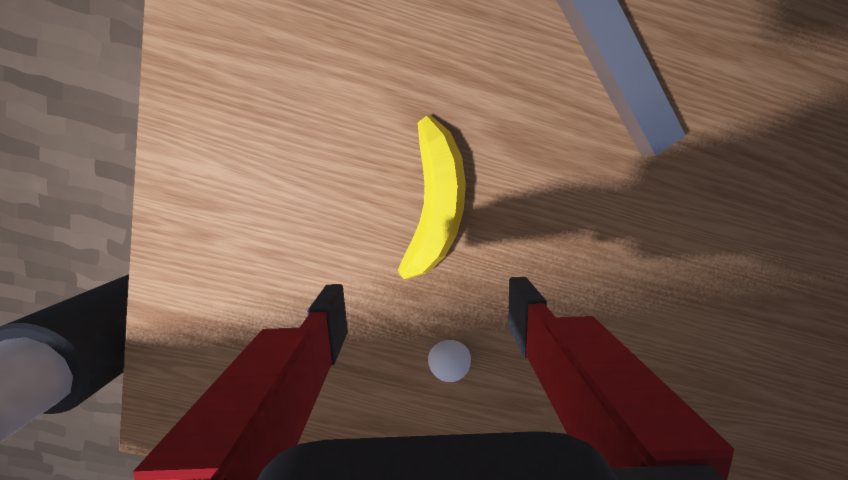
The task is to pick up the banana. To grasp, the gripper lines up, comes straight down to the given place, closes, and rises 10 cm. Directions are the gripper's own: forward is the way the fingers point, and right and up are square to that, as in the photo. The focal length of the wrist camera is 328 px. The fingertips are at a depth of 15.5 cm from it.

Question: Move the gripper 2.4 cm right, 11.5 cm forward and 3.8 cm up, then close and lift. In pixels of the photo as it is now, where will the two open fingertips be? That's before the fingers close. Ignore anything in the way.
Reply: (404, 196) and (502, 192)

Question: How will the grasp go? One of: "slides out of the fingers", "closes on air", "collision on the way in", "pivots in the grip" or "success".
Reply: success

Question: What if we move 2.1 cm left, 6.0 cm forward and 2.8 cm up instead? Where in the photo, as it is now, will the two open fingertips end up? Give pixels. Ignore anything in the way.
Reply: (329, 226) and (451, 221)

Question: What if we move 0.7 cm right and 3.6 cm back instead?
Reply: (343, 352) and (552, 343)
